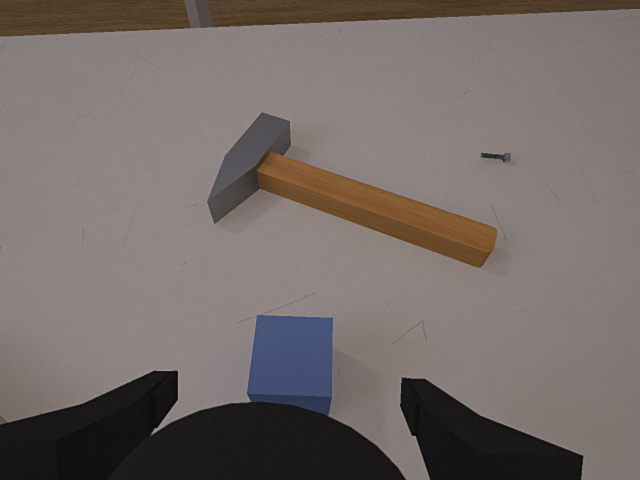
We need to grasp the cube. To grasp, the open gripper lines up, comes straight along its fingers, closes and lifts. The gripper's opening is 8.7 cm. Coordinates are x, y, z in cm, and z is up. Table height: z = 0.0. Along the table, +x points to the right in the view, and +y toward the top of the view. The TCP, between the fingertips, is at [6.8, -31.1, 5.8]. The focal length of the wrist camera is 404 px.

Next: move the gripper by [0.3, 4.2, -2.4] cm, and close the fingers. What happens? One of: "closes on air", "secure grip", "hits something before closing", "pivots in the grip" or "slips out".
secure grip

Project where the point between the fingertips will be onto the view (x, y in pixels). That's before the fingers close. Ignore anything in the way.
[301, 315]

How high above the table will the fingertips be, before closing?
3.4 cm
